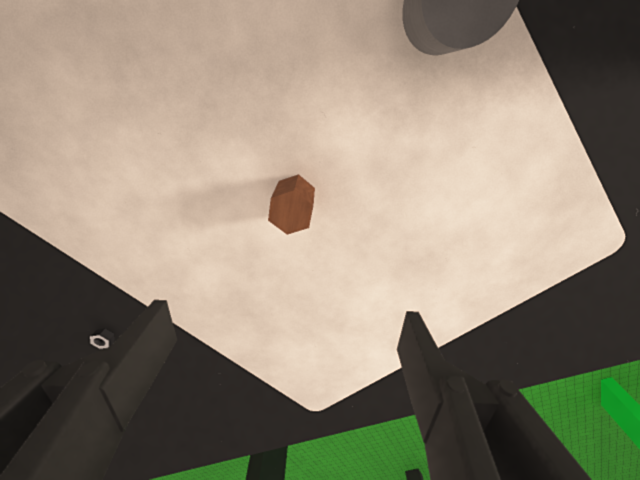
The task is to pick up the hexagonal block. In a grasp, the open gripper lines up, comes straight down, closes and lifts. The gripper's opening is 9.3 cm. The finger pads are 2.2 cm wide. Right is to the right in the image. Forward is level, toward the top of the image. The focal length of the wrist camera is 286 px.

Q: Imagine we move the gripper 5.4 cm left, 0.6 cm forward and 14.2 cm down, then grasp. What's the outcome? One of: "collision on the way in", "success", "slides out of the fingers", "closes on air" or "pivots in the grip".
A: collision on the way in

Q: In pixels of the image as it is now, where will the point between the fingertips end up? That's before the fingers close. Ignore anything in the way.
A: (240, 195)

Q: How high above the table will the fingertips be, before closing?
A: 0.7 cm
